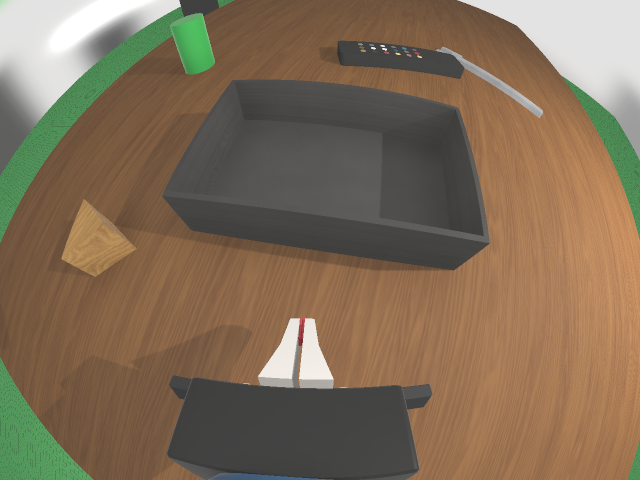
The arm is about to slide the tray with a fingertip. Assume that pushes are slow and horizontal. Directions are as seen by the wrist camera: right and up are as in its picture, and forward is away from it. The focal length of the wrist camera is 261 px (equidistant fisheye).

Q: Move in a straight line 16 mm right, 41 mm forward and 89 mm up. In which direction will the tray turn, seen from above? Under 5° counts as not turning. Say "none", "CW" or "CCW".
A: none
